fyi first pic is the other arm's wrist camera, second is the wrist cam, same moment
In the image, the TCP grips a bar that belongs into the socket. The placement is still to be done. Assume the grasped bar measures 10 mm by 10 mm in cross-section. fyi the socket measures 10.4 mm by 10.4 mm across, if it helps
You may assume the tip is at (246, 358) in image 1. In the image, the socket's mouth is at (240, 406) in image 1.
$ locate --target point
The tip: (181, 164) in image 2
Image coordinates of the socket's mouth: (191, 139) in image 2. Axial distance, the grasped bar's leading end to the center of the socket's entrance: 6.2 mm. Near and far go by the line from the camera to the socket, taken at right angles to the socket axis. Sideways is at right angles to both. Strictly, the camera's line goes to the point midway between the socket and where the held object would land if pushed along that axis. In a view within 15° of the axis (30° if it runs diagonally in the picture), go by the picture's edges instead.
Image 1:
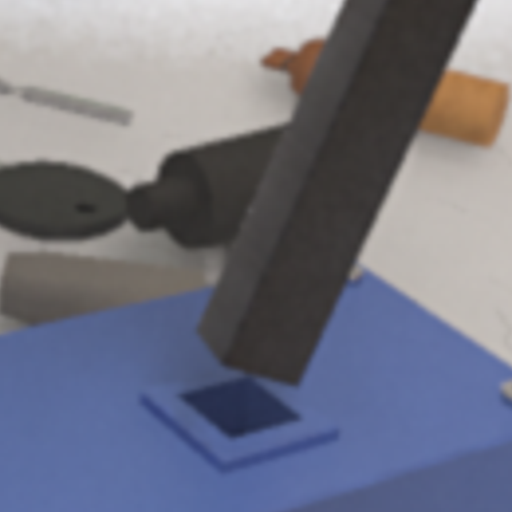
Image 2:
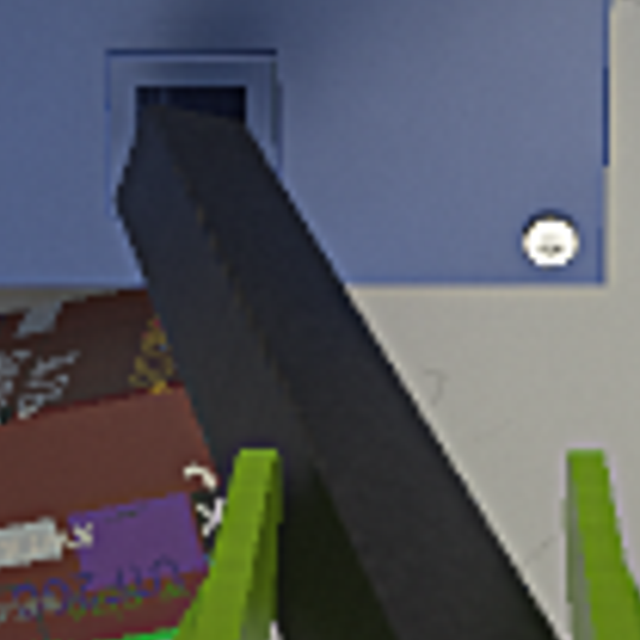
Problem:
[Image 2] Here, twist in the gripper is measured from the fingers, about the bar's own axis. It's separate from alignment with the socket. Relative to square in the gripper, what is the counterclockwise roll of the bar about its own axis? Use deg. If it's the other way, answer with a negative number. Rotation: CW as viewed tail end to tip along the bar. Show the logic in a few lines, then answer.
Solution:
Across its tip, its midline runs from (128, 154) to (232, 173)
Square in the fingers, that would run from (126, 171) to (235, 156)
So it's rolled about 19° clockwise
Answer: -19
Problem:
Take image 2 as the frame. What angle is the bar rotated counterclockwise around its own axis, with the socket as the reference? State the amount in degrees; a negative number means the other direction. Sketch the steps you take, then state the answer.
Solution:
Across its tip, its midline runs from (128, 154) to (232, 173)
Matched to the socket, that would run from (126, 171) to (235, 156)
So it's rolled about 19° clockwise
Answer: -19
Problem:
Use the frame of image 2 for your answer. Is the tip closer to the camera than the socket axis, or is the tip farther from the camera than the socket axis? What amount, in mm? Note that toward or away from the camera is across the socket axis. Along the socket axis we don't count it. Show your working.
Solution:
Image 2: tip at (181, 164), socket at (191, 139)
Image 1: tip at (246, 358), socket at (240, 406)
Let g be the gap along the axis, d the offset away from image 2's camera, and s the offset to the right in image 2
s ≈ 0.0 mm
In image 2 it looks 2.3 mm out along the axis: 0.4 g + 0.92 d = 2.3
In image 1 it looks 5.4 mm out along the axis: 0.86 g - 0.48 d + 0.17 s = 5.4
Solving: g = 6.2 mm, d = -0.2 mm
Answer: closer, 0.2 mm
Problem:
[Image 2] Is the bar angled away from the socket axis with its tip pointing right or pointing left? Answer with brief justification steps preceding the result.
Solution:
Tip at (181, 164)
50 mm back along its center line: (331, 471)
If it were straight, that would be at (58, 483)
The difference has a component of 253.5 px right
At about 15.79 px/mm, that's 253.5 / 15.79 = 16.1 mm
Its tail end leans asin(16.1 / 50) = 19° that way, so its tip points left
Answer: left
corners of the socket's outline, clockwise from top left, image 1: (175, 394), (249, 375), (304, 419), (230, 439)
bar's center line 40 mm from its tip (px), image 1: (398, 25)
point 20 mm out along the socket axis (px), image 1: (263, 247)
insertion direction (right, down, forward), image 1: [-0.11, 0.89, 0.45]
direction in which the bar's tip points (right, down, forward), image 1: [-0.39, 0.89, 0.26]
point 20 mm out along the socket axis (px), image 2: (155, 231)
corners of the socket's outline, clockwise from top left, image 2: (135, 86), (245, 86), (246, 191), (137, 191)
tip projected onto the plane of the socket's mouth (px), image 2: (191, 138)
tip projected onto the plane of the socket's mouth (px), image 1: (239, 406)
